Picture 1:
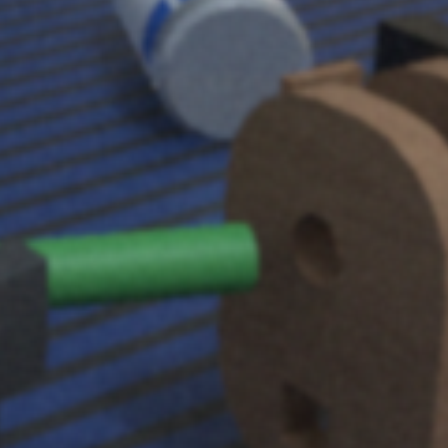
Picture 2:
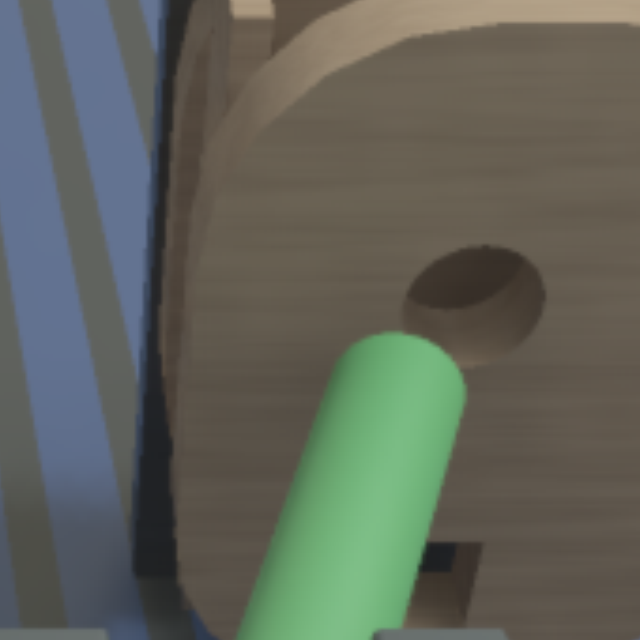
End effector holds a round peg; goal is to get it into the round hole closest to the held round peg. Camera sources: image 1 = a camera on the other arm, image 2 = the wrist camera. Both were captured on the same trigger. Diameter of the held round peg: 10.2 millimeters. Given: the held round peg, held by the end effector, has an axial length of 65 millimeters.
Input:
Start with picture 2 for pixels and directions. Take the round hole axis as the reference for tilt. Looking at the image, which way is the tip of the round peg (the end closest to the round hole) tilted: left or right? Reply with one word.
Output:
right
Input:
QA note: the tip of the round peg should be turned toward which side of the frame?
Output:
Left
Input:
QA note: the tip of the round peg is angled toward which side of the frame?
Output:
Right
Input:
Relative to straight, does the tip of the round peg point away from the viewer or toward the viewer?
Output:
away
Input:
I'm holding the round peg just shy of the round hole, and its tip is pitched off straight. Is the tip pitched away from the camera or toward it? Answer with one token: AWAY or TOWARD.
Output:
AWAY
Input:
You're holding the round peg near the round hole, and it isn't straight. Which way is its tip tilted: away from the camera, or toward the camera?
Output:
away
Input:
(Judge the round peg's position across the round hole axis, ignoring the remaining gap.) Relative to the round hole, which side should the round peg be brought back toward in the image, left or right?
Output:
Right
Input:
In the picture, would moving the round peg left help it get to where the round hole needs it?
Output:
No
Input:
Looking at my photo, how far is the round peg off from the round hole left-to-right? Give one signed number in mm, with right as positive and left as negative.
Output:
-6.9 mm
